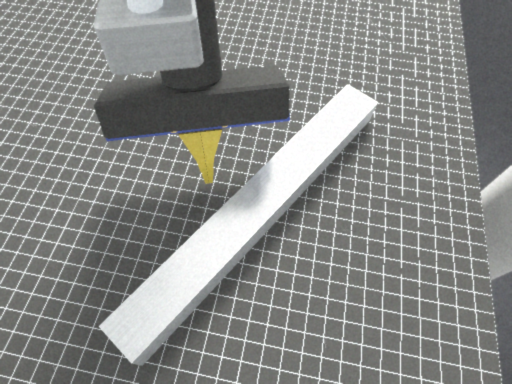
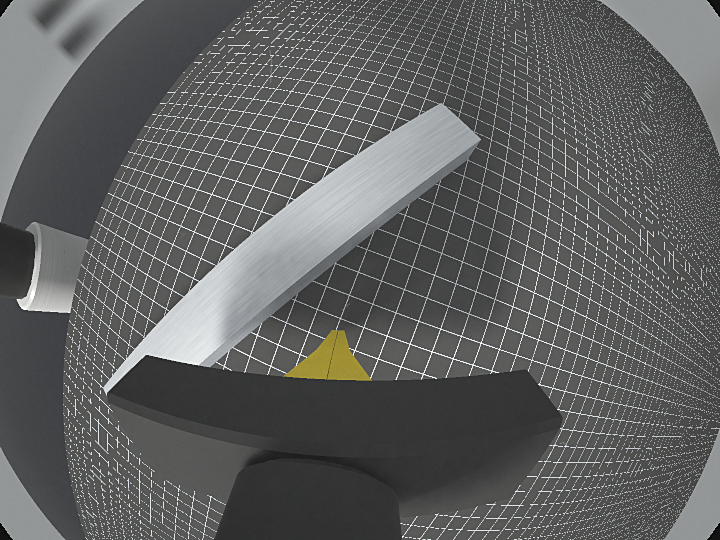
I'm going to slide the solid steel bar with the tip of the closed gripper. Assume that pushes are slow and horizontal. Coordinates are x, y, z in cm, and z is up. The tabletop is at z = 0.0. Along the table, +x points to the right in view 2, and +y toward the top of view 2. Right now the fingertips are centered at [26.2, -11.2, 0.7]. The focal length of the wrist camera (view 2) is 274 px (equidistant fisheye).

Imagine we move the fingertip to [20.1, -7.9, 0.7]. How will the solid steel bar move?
It slides, and turns clockwise by about 10° (seen from above).
